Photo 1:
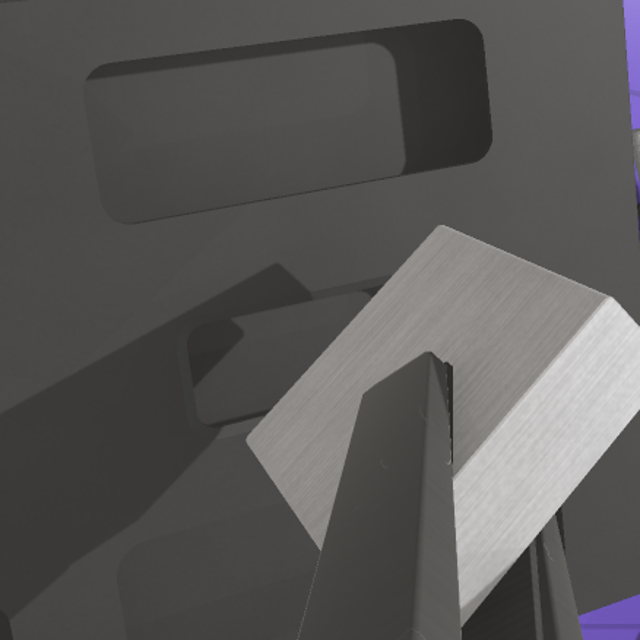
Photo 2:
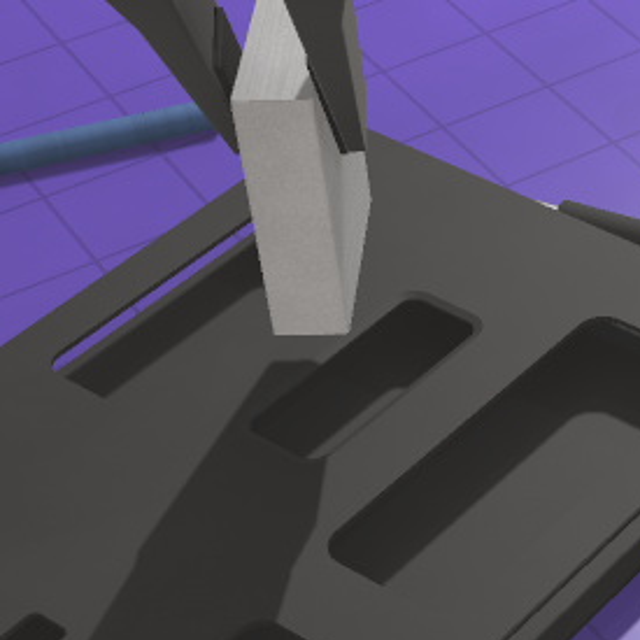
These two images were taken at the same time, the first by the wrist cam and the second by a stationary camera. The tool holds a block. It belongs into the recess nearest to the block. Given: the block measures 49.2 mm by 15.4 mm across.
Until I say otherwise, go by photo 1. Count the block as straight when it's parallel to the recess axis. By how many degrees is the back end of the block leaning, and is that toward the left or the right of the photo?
2°, toward the right.
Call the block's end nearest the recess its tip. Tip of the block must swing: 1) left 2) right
2
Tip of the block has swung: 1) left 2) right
1
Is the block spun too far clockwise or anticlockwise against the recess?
anticlockwise
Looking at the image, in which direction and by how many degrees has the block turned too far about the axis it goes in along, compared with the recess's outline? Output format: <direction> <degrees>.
counterclockwise 37
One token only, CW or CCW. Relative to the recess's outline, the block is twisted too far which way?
CCW
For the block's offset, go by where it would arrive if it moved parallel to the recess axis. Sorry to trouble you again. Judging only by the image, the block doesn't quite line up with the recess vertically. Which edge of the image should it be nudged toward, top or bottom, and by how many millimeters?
Bottom, 6.9 mm
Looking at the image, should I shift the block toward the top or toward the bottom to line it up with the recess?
Shift it toward the bottom of the image.
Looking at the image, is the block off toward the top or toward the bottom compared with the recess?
It's off toward the top of the image.
